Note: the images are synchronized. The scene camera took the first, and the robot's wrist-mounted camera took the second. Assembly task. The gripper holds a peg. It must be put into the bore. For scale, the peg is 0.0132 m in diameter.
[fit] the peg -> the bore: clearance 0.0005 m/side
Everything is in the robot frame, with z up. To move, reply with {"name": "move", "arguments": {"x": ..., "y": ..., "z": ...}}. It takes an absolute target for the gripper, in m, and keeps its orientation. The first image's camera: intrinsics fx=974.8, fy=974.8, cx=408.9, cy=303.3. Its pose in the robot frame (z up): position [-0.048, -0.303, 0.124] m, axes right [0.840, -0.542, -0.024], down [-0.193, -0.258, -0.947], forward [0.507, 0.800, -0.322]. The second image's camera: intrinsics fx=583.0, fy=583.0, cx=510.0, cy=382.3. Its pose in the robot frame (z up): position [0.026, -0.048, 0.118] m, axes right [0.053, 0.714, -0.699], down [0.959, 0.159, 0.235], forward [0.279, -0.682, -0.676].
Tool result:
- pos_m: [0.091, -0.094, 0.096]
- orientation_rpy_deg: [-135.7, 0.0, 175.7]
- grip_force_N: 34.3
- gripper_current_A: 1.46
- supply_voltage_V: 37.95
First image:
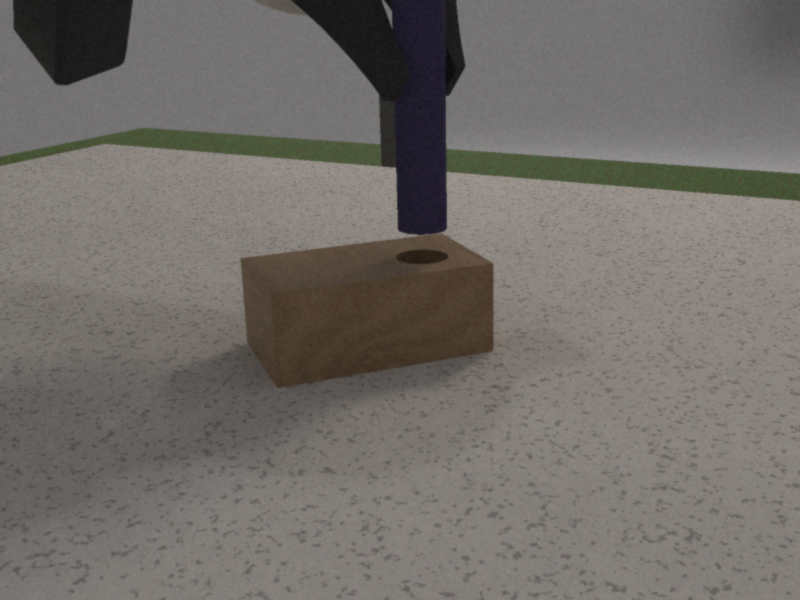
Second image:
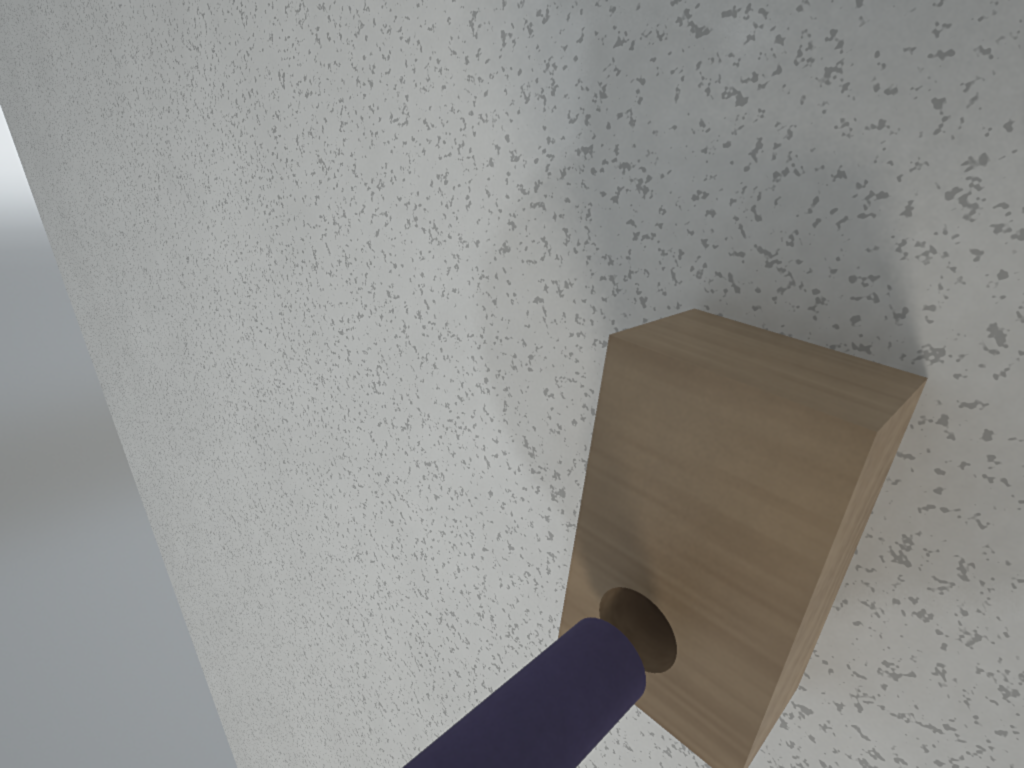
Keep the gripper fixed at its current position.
{"name": "move", "arguments": {"x": 0.091, "y": -0.094, "z": 0.096}}
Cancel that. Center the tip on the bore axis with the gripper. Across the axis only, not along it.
{"name": "move", "arguments": {"x": 0.091, "y": -0.094, "z": 0.096}}
